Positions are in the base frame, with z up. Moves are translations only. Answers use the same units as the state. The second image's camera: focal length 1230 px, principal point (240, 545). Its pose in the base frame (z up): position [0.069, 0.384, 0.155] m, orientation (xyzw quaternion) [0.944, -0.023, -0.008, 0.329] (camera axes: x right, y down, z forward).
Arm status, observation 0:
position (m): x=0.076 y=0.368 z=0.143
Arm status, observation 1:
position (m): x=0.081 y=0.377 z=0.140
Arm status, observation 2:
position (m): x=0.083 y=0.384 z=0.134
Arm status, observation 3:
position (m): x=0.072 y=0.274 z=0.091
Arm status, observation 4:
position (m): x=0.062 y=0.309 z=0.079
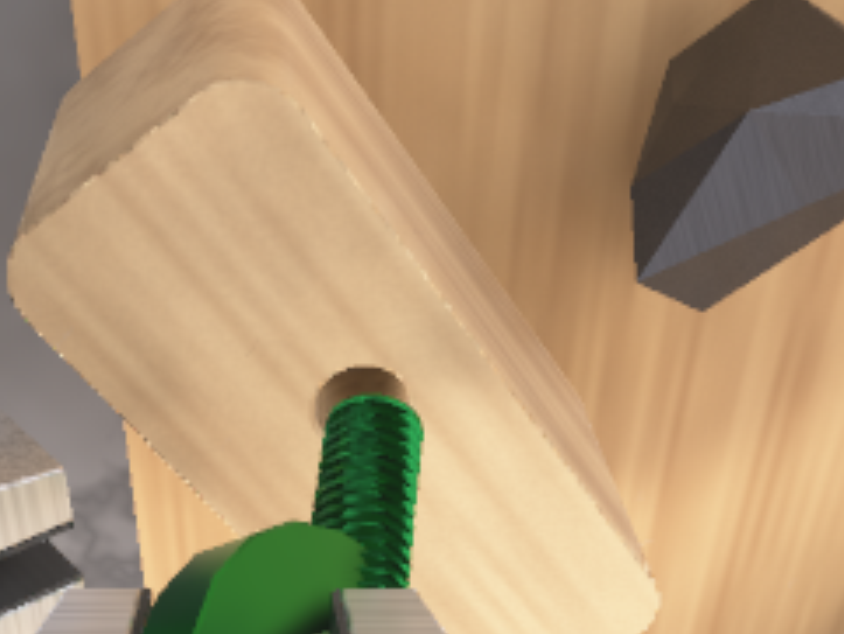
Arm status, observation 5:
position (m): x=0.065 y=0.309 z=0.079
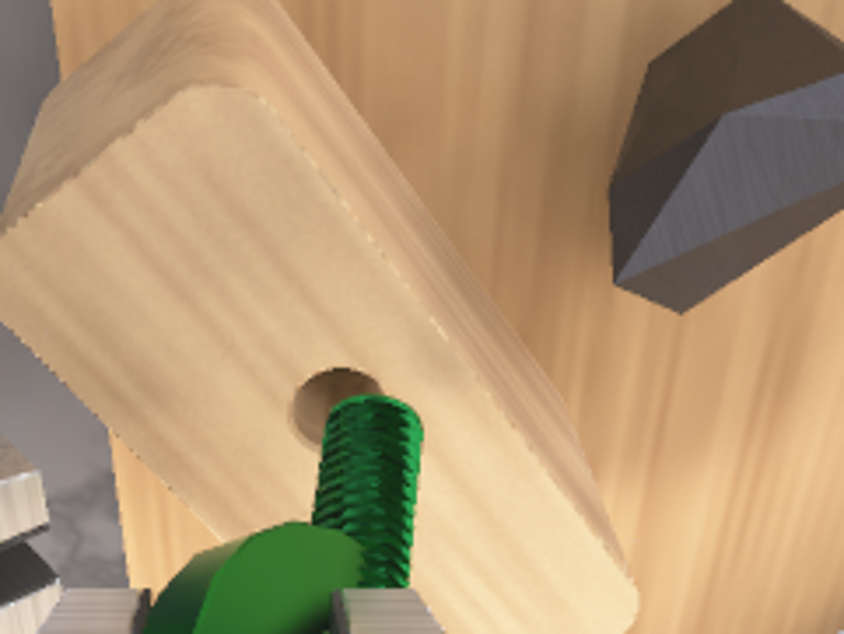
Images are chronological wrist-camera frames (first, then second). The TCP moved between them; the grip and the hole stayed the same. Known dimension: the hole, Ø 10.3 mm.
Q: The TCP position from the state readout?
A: x=0.065 y=0.309 z=0.079
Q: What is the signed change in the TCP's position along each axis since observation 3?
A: x=-0.007 y=0.035 z=-0.012
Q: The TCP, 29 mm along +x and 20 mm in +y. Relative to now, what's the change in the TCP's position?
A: x=0.029 y=0.020 z=0.000
